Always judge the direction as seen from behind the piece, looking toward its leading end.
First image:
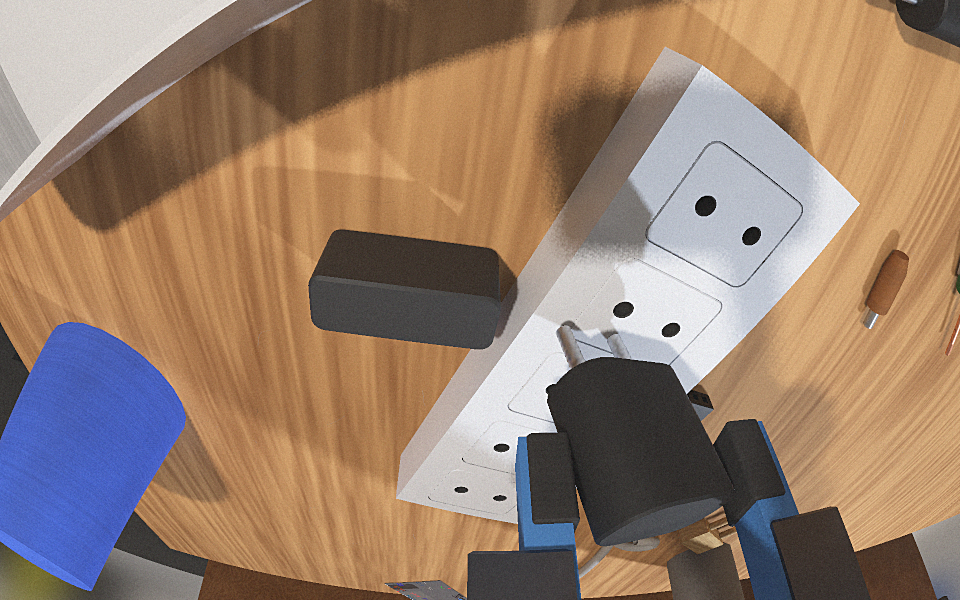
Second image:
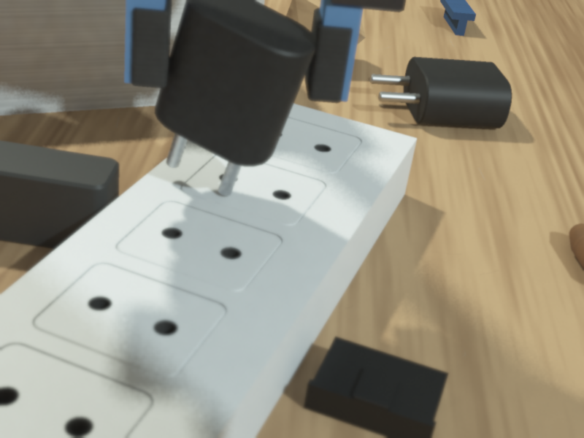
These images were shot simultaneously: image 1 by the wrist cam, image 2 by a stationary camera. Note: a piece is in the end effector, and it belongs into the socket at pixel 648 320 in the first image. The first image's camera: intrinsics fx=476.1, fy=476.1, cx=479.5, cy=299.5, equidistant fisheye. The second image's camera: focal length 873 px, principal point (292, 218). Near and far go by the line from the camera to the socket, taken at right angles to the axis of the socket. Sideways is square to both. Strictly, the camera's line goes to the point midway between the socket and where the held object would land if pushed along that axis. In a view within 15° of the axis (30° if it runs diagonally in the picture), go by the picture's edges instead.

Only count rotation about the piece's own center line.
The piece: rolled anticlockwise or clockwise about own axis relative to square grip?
clockwise
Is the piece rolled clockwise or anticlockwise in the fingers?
clockwise
